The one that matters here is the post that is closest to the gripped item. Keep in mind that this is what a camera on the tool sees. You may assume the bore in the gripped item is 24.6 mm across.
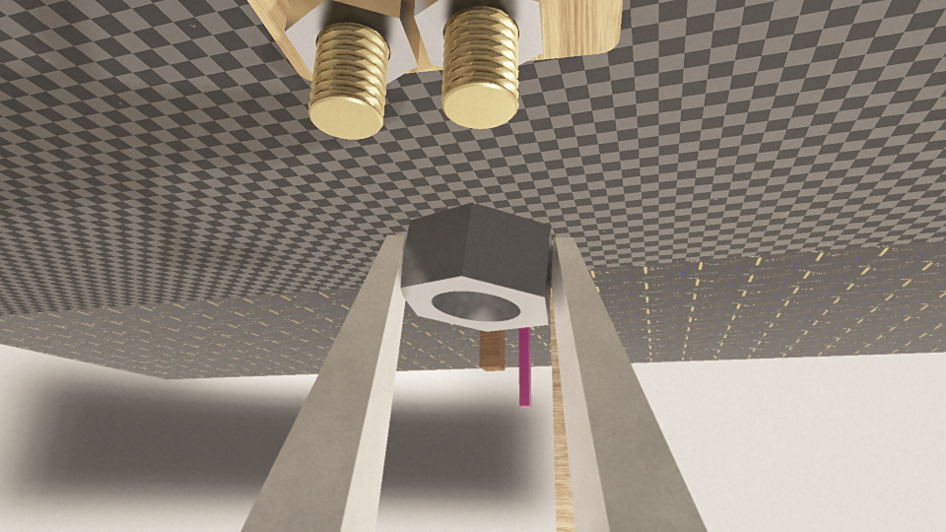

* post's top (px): (479, 108)
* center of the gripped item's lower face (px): (484, 240)
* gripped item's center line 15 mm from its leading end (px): (478, 288)
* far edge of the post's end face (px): (479, 128)
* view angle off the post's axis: 55°
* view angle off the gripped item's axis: 65°
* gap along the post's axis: 41.9 mm
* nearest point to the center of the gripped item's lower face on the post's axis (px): (477, 234)
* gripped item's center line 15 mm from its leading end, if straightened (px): (483, 290)
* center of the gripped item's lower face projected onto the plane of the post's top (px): (486, 115)
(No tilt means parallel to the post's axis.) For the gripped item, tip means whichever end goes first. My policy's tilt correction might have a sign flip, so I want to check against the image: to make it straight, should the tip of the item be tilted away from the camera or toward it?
The tip should be tilted toward the camera.
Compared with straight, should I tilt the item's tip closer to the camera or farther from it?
Closer to the camera.
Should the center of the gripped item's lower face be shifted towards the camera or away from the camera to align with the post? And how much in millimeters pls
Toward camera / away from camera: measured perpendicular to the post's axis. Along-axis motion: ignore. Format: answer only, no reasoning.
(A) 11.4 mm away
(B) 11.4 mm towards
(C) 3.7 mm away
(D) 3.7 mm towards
D
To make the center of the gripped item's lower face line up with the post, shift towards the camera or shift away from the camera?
towards
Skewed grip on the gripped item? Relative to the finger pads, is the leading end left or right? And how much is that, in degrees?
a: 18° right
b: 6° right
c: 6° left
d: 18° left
b
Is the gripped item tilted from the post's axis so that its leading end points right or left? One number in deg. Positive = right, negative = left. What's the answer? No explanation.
6
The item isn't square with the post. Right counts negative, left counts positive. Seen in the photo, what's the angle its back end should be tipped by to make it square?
-6°
